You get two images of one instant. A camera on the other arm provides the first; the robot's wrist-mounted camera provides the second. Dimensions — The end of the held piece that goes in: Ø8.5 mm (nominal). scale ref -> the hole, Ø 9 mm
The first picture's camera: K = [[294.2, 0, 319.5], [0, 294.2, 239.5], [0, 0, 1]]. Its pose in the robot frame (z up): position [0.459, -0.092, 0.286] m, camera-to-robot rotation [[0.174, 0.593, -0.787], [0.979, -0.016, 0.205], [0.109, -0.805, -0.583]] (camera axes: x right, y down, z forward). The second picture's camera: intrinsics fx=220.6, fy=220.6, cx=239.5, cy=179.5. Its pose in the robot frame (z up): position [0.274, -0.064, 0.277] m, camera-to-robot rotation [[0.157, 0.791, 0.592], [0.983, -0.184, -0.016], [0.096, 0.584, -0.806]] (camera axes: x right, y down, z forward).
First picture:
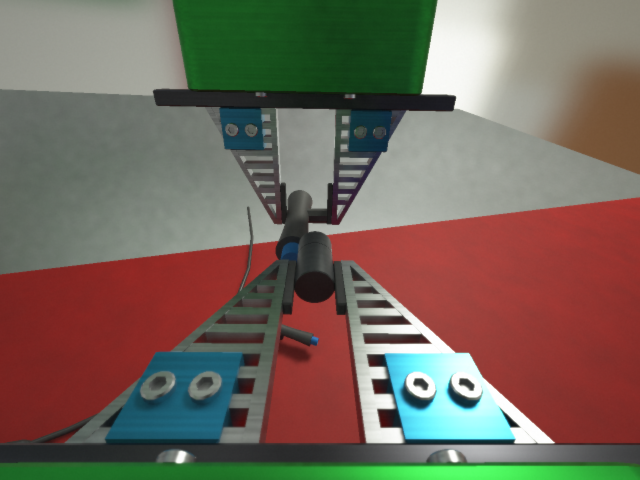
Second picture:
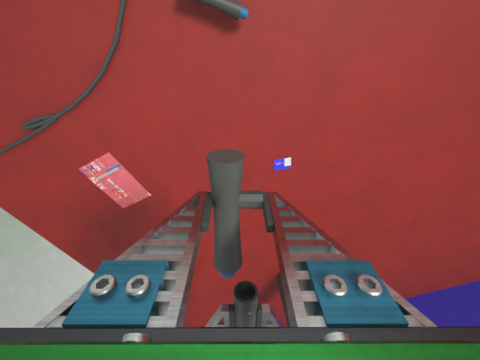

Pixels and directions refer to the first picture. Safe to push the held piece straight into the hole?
Not yet. Move the held piece 0.0080 m right and 0.0092 m towards the camera. Then guide it straight in.

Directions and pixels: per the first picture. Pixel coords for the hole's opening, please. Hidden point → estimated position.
(315, 245)

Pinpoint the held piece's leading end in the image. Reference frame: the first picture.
(291, 261)

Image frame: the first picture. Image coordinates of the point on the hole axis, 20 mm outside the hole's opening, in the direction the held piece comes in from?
(315, 221)

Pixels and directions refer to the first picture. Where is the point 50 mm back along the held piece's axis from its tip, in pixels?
(298, 210)

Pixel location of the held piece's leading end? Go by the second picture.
(228, 271)

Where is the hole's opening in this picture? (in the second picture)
(246, 291)

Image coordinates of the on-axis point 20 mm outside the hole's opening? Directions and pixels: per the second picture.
(247, 261)

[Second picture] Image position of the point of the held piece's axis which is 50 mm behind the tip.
(226, 184)

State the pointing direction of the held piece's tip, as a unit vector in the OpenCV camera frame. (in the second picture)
[-0.01, 0.88, 0.47]

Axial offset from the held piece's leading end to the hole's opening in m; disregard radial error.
0.0031 m

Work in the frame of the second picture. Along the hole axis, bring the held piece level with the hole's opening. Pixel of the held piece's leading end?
(228, 275)

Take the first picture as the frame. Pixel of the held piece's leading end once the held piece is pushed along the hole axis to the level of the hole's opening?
(291, 265)

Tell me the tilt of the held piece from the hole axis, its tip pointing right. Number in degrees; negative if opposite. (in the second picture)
0
